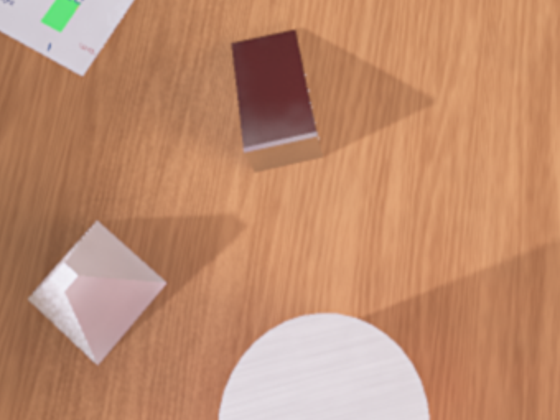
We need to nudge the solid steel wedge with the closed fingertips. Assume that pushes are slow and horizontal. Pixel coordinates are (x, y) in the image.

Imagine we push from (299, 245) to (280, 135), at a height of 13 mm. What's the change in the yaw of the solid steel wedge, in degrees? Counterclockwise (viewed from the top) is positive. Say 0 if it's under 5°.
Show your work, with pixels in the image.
In the image, it goes mostly up.
The center of mass is at (276, 110).
The push's line passes through the center of mass.
Pushing up, through the center of mass, slides it with almost no turn.
Answer: 0
